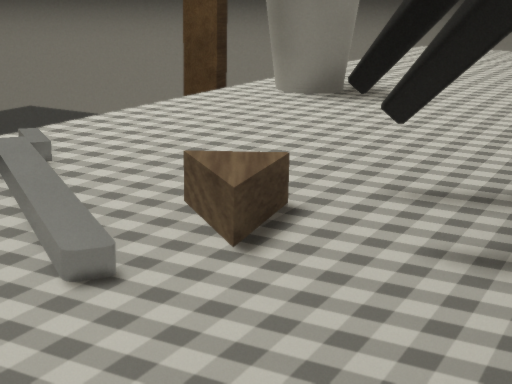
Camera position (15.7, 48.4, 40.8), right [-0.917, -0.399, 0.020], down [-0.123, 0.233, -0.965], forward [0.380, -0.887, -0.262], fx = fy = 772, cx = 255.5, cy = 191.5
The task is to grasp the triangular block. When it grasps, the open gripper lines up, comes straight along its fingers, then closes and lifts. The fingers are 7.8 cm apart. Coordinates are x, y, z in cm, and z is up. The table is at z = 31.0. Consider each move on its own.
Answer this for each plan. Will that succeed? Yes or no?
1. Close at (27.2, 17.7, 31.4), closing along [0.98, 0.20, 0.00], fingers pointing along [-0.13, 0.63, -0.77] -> No
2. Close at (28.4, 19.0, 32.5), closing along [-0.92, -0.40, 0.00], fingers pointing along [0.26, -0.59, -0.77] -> Yes
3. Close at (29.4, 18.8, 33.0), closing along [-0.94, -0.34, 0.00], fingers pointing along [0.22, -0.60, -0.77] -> Yes
